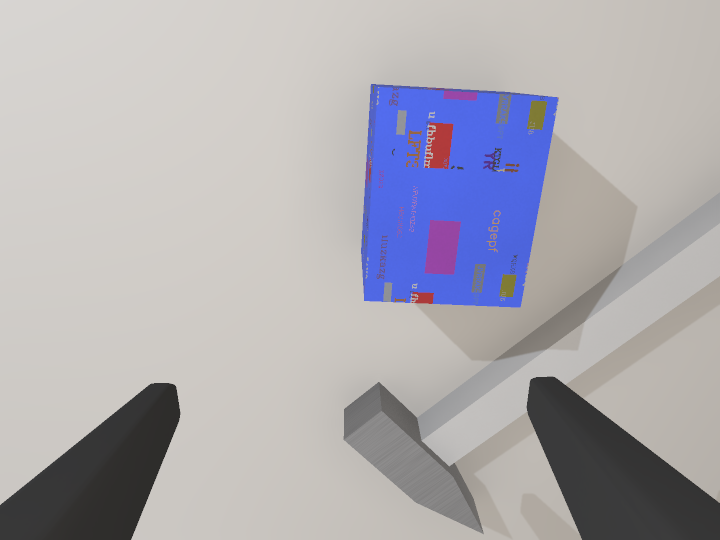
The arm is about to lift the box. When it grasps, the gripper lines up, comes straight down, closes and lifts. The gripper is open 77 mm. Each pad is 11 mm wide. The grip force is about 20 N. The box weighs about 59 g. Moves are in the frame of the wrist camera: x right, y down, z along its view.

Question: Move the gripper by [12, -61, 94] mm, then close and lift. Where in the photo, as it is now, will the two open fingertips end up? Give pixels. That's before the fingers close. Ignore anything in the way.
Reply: [292, 190] and [482, 188]

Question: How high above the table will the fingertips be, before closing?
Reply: 21 mm

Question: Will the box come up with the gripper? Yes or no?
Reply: No

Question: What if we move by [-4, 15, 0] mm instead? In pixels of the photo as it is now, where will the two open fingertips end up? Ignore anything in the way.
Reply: [160, 468] and [510, 461]

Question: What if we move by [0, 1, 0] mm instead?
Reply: [179, 405] and [529, 399]

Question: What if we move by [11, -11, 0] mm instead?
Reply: [226, 348] and [576, 342]

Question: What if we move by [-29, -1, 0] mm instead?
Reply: [47, 394] and [398, 388]
